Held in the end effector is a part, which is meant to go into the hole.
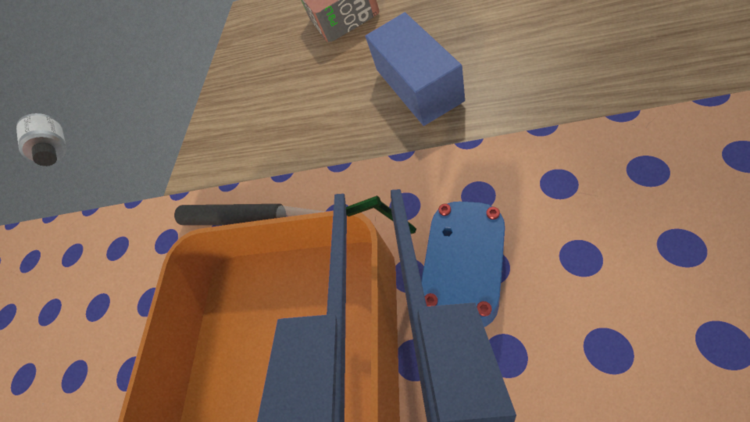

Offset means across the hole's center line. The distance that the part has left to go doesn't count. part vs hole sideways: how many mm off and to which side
14.4 mm, left
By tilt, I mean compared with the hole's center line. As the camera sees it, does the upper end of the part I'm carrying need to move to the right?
Yes
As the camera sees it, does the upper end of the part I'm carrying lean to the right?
No
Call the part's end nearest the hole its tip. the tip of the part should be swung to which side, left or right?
left
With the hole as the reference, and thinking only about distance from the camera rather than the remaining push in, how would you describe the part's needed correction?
Closer to the camera
